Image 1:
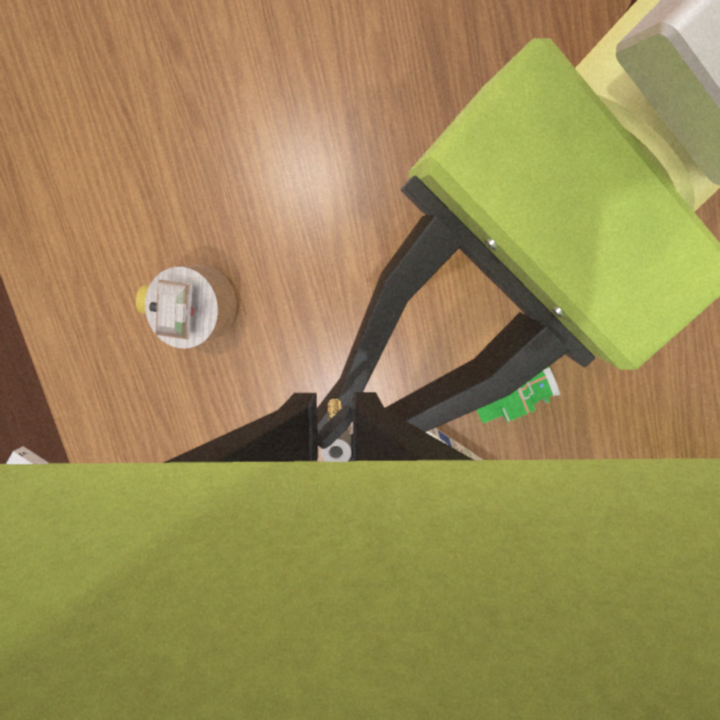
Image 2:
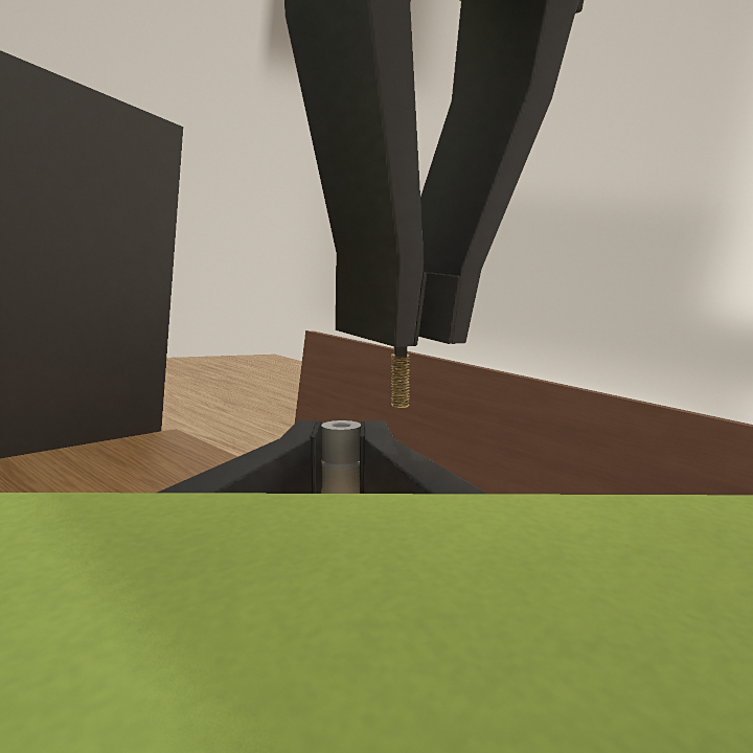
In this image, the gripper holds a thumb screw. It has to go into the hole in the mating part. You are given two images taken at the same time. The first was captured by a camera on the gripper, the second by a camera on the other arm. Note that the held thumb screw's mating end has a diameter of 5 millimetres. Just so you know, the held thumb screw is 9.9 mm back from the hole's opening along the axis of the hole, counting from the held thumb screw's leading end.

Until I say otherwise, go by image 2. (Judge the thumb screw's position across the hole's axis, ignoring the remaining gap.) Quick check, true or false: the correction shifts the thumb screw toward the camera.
False
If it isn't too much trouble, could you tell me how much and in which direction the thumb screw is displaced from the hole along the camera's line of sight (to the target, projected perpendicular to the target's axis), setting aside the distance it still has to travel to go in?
19 mm toward the camera
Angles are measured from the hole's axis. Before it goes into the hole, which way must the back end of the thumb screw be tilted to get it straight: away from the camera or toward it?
The back end must be tilted 3° away from the camera.
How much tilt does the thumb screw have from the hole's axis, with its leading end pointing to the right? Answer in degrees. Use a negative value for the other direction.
1
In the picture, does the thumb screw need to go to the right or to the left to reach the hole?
It needs to go to the left.
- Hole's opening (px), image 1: (336, 452)
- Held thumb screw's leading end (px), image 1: (334, 404)
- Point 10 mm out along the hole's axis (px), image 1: (334, 465)
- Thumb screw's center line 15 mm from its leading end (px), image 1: (335, 421)
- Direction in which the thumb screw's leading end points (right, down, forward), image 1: [-0.06, -0.29, 0.96]
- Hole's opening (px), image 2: (341, 424)
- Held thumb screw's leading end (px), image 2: (400, 405)
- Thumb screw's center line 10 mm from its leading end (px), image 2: (400, 369)
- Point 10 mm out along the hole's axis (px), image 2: (341, 393)
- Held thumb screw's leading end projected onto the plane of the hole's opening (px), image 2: (399, 441)
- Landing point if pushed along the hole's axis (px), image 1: (335, 394)
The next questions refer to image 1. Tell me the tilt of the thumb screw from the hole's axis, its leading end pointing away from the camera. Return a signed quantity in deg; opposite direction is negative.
2
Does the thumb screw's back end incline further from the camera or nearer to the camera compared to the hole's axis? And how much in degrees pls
2 deg nearer
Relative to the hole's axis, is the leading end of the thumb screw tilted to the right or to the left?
Left
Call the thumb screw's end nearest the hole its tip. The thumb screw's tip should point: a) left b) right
b
